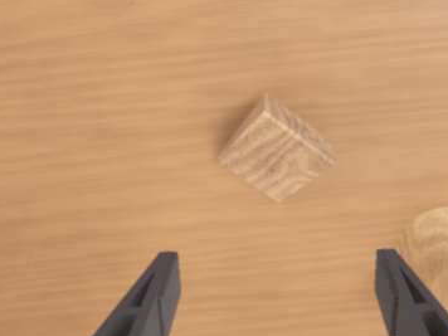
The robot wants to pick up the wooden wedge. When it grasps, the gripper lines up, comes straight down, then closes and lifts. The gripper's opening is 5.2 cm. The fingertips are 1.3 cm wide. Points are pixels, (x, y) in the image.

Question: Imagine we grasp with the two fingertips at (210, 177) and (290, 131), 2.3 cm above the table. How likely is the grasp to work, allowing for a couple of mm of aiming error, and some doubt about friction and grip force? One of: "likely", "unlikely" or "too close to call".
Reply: unlikely
